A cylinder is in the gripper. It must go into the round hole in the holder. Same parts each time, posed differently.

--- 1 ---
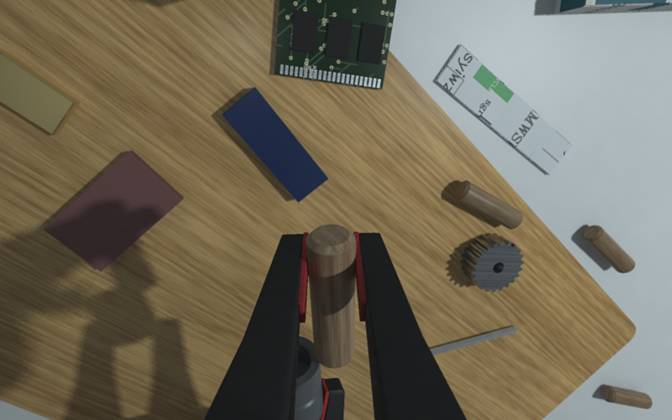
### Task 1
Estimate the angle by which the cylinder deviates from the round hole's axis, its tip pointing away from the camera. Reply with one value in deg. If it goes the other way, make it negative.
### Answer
0
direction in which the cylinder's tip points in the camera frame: [0.02, 0.86, 0.52]
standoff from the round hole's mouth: 0.6 mm

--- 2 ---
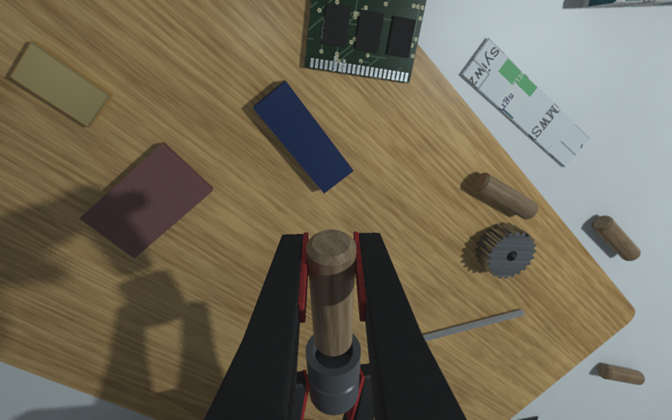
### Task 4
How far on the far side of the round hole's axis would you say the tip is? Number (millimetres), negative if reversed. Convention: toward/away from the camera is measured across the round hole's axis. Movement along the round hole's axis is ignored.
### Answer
-0.1
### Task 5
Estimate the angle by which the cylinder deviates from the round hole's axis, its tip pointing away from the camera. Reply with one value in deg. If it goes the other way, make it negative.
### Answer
5
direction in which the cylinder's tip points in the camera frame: [0.00, 0.77, 0.64]
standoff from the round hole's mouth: 4.5 mm

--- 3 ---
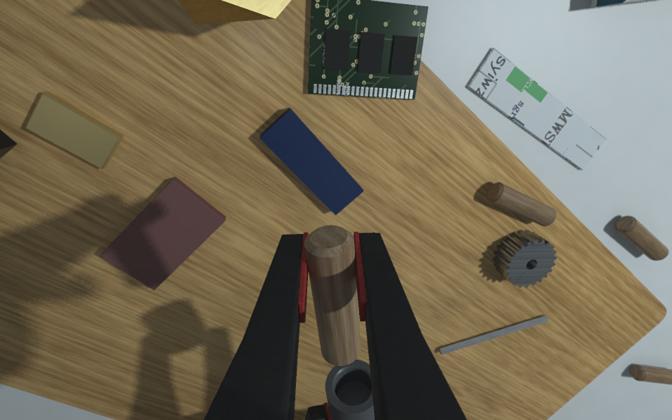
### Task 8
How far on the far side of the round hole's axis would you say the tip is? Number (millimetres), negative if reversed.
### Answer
2.2
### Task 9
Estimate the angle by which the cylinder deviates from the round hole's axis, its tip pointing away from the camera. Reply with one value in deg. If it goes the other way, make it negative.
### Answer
-3
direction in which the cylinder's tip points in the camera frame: [0.08, 0.84, 0.54]
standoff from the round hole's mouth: 13.9 mm

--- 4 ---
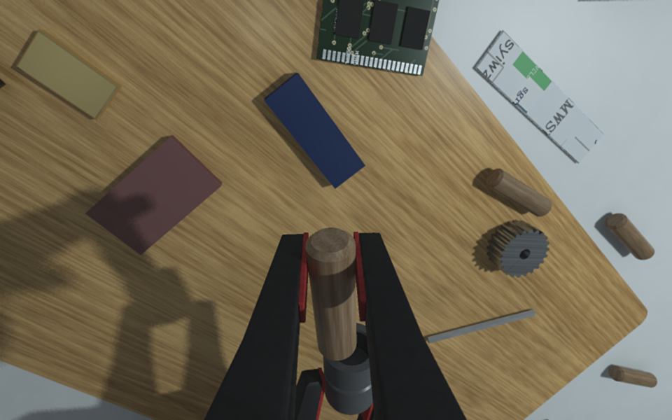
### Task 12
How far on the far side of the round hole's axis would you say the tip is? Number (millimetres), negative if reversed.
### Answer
-0.1
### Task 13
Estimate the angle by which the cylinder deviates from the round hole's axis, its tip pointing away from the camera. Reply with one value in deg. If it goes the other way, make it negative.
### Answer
2
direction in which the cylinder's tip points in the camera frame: [0.04, 0.80, 0.60]
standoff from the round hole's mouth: 0.4 mm

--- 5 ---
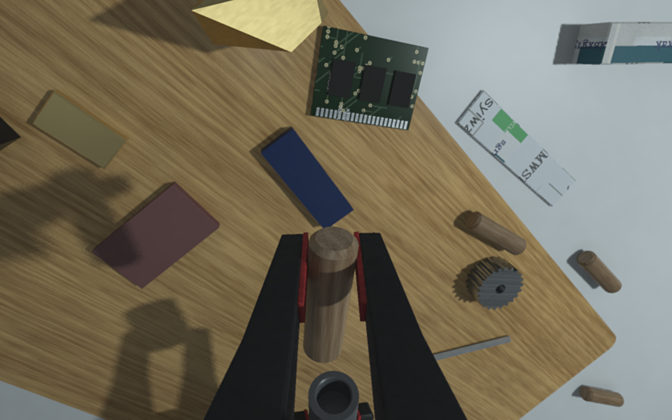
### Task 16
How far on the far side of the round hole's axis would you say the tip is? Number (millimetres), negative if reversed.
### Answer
0.0
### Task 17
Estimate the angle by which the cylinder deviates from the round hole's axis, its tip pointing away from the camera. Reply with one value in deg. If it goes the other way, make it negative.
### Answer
0
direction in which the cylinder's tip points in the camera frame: [-0.09, 0.82, 0.57]
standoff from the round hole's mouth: 25.0 mm
